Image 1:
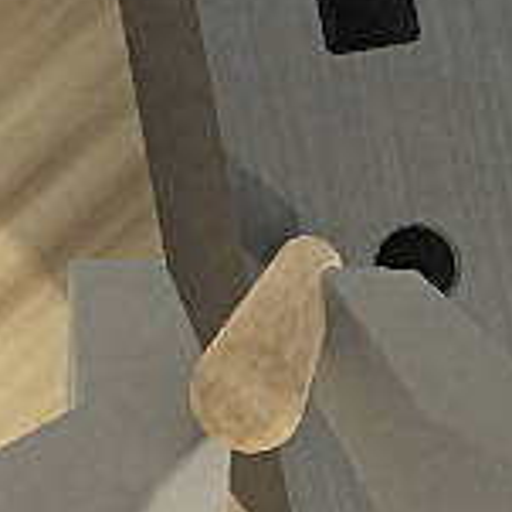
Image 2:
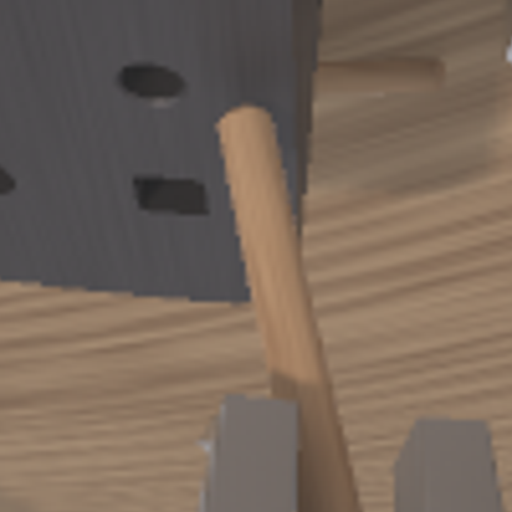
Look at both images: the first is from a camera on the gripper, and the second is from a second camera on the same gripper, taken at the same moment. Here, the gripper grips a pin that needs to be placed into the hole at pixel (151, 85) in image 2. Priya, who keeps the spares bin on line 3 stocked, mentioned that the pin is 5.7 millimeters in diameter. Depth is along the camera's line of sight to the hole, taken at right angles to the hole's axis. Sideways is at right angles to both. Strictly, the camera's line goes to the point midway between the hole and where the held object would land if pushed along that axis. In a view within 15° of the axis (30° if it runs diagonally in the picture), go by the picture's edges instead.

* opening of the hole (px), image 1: (417, 265)
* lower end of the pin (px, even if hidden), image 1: (309, 266)
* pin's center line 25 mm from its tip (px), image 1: (293, 298)
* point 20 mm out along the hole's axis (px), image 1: (494, 293)
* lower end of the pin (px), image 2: (243, 114)
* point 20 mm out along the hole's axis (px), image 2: (122, 249)
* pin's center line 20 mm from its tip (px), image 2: (278, 283)
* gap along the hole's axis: 1.9 mm
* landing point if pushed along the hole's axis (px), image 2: (245, 100)
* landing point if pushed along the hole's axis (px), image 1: (304, 264)

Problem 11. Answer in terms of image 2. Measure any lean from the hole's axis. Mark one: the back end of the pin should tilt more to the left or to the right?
left

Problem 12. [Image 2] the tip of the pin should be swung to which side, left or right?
right

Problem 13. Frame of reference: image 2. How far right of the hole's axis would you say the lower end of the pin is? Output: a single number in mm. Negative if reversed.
10.1

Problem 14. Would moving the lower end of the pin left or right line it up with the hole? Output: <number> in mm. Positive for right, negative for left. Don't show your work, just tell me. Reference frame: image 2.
-10.1

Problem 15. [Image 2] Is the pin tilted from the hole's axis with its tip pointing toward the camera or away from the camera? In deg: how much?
toward, 1 degree
